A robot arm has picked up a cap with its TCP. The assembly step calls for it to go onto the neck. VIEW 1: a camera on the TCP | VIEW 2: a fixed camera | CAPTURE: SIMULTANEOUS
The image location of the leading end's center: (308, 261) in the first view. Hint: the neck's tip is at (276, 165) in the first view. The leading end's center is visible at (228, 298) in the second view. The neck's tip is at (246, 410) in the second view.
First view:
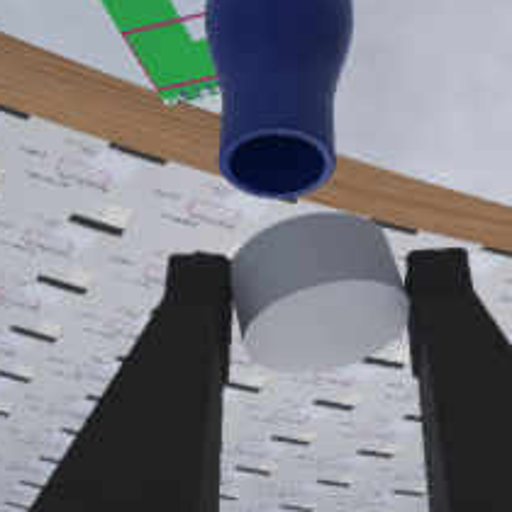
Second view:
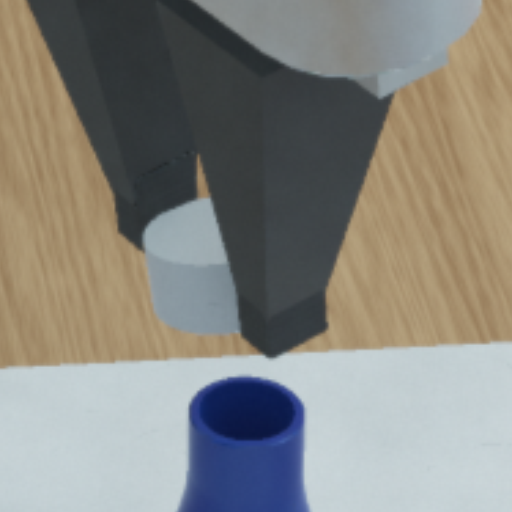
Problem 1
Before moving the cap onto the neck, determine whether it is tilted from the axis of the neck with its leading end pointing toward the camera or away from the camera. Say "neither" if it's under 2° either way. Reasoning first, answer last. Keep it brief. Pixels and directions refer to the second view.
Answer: If it were straight, the cap would be seen about 54° from end-on
It's seen about 62° from end-on
Its rear end leans 62 - 54 = 8° away from the camera, so its leading end points toward the camera
Answer: toward
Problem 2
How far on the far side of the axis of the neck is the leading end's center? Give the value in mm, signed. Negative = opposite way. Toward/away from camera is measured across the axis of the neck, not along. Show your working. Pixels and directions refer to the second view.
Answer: The second view: leading end at (228, 298), neck at (246, 410)
The first view: leading end at (308, 261), neck at (276, 165)
Let g be the gap along the axis, d the offset away from the second view's camera, and s the offset to the right in the second view
s ≈ -3.6 mm
In the second view it looks 18.8 mm out along the axis: 0.79 g + 0.62 d = 18.8
In the first view it looks 5.2 mm across the axis (right is positive): 0.83 d - 0.56 s = 5.2
Solving: g = 20.8 mm, d = 3.8 mm
Answer: 3.8
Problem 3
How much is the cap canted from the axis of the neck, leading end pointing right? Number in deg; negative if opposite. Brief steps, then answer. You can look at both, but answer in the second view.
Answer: Leading end at (228, 298)
10 mm back along its center line: (220, 247)
If it were straight, that would be at (229, 251)
The difference has a component of 8.6 px left
At about 5.91 px/mm, that's 8.6 / 5.91 = 1.5 mm
Its rear end leans asin(1.5 / 10) = 9° that way, so its leading end points right
Answer: 9
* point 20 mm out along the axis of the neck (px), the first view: (275, 259)
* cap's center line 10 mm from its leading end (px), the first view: (323, 312)
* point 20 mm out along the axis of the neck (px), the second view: (249, 317)
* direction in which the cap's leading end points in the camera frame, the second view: [0.17, 0.91, 0.37]
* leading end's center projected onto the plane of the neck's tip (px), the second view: (226, 396)
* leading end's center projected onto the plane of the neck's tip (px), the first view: (307, 162)
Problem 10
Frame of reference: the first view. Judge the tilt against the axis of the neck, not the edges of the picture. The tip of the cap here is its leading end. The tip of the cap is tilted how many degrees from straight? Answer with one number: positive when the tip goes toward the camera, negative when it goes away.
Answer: -2°
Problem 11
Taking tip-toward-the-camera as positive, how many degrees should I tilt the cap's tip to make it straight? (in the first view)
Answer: 2 degrees
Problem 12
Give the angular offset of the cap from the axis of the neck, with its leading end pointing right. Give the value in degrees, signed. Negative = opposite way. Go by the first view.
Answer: -12
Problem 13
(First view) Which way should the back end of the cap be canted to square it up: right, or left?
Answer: It should be canted left.
